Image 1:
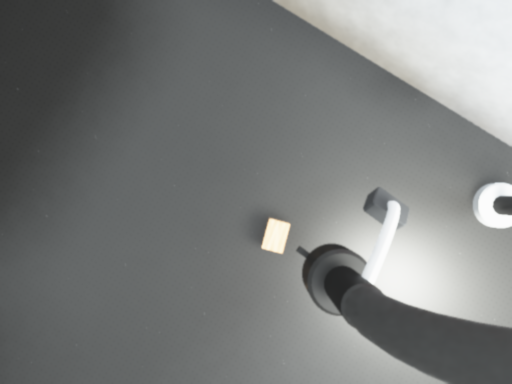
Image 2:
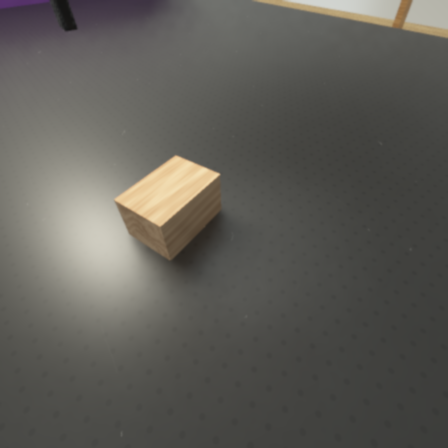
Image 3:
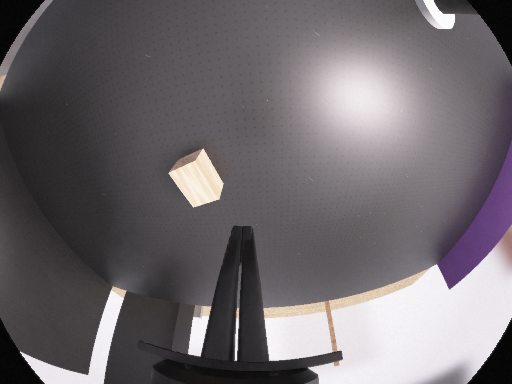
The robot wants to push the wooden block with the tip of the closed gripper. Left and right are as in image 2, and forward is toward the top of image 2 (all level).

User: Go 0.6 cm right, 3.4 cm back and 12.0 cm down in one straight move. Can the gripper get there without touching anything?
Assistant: No.
